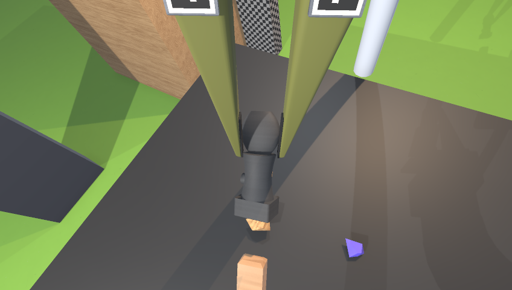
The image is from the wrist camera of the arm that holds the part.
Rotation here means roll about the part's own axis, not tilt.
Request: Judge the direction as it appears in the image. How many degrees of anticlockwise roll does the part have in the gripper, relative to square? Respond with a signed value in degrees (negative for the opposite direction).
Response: -24

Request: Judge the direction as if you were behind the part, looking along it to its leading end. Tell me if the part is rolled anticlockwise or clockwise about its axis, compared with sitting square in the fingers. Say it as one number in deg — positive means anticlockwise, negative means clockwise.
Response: -24

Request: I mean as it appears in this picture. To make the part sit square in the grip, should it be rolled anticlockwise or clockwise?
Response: Anticlockwise
